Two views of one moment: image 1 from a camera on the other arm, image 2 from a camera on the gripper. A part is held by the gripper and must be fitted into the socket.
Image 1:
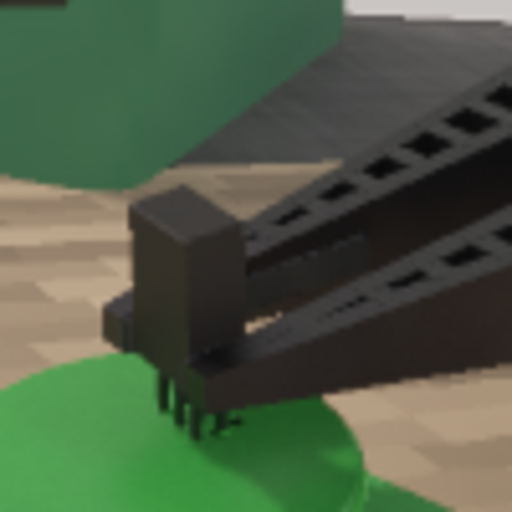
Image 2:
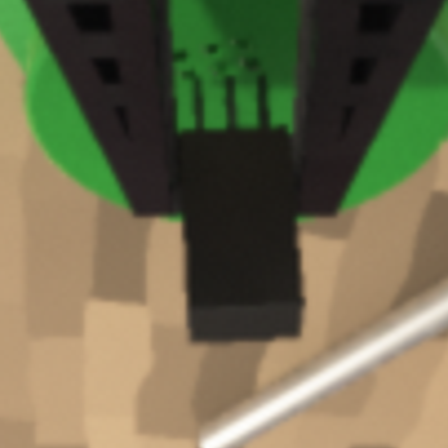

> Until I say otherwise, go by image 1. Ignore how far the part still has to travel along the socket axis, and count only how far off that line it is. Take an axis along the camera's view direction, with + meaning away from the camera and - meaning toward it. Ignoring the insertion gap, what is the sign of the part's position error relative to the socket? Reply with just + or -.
-
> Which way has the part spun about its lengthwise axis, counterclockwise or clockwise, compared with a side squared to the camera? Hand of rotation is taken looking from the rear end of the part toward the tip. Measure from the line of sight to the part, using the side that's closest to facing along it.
counterclockwise
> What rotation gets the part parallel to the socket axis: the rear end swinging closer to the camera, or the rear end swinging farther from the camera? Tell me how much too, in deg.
farther, 2.8°
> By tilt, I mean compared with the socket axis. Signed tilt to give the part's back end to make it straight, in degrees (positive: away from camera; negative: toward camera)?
+2.8°
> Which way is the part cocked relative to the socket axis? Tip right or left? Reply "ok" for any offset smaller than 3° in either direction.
ok
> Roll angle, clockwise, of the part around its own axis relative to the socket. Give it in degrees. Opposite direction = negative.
14.4
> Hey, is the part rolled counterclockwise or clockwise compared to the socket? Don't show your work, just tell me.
clockwise
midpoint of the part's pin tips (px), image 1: (192, 419)
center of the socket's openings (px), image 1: (205, 416)
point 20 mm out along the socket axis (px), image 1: (201, 275)
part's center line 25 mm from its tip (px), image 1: (186, 243)
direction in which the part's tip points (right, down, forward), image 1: [0.10, 0.85, 0.51]
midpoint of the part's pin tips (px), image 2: (229, 88)
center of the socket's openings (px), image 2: (216, 60)
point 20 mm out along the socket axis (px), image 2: (218, 214)
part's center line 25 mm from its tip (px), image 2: (243, 288)
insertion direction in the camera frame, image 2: [-0.02, -0.91, 0.40]
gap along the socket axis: 1.5 mm
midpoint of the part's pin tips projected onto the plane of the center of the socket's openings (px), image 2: (229, 77)
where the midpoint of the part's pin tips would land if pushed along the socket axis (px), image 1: (192, 429)
